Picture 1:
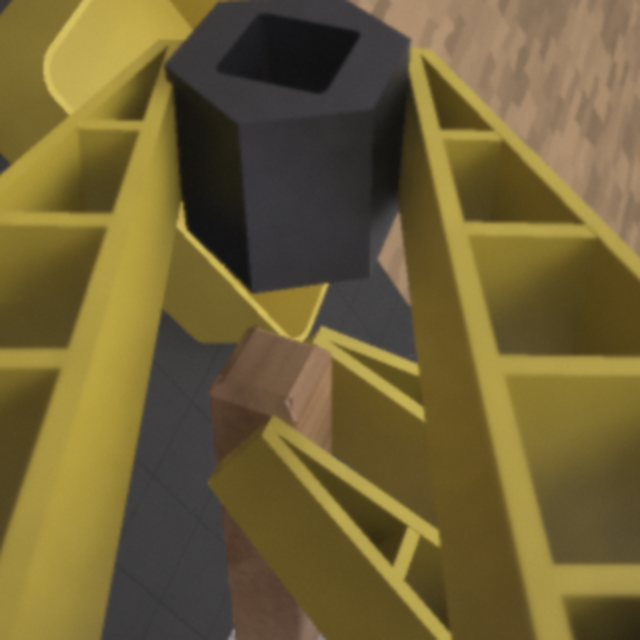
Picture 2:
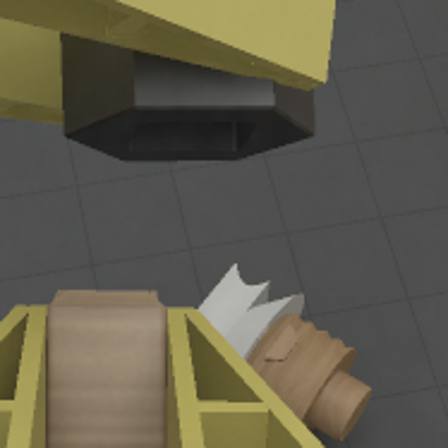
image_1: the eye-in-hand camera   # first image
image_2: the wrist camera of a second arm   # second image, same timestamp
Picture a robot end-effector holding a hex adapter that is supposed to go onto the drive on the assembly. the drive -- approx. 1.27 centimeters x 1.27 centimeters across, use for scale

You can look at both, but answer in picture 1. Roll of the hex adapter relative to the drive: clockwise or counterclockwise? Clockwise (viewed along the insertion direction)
Counterclockwise
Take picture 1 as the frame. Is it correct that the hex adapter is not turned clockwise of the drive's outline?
Yes
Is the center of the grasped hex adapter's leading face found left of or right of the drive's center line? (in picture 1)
Right
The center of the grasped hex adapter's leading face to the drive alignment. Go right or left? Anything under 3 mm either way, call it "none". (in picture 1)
Left
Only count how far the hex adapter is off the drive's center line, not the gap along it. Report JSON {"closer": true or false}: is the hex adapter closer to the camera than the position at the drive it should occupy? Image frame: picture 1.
{"closer": false}
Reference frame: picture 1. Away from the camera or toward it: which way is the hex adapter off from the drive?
away
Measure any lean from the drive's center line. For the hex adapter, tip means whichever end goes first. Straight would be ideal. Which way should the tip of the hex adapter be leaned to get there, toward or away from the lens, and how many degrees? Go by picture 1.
Toward the lens, 2°
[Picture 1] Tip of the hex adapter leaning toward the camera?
No
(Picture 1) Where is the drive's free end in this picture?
(270, 362)
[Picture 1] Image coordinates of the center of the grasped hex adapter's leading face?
(296, 217)
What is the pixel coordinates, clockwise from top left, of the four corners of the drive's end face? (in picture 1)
(252, 323), (322, 344), (290, 404), (216, 379)
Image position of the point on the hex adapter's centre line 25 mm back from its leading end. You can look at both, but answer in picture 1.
(290, 56)
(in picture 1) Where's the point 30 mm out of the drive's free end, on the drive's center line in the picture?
(261, 185)
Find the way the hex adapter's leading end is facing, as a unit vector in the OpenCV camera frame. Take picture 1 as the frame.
[-0.01, 0.79, 0.61]
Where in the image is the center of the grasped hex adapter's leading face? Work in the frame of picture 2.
(191, 137)
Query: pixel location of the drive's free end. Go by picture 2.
(107, 295)
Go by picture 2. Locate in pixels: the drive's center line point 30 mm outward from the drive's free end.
(109, 23)
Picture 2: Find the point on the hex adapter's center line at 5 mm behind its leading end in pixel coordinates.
(189, 92)
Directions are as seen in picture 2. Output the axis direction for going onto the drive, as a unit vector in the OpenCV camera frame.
[-0.01, 1.00, -0.01]
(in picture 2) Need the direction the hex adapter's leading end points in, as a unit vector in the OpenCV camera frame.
[0.04, 1.00, 0.00]
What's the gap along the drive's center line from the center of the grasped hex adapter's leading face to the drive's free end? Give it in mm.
17.6 mm
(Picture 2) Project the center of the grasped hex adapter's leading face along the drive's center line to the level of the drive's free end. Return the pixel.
(190, 296)
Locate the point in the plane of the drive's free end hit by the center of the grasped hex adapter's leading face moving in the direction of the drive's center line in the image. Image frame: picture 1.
(298, 313)
